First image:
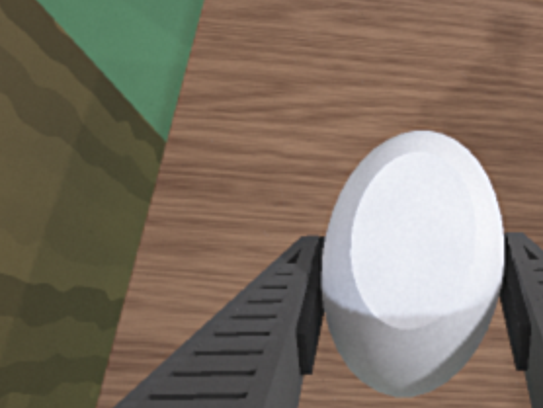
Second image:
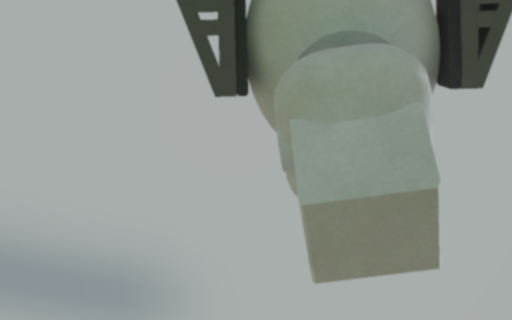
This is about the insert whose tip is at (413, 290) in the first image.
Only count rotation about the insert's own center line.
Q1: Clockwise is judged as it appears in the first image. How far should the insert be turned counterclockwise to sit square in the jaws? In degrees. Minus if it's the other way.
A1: 8
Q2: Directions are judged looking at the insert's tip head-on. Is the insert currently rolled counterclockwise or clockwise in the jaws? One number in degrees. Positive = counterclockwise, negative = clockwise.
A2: 8
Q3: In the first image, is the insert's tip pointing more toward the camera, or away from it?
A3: Away
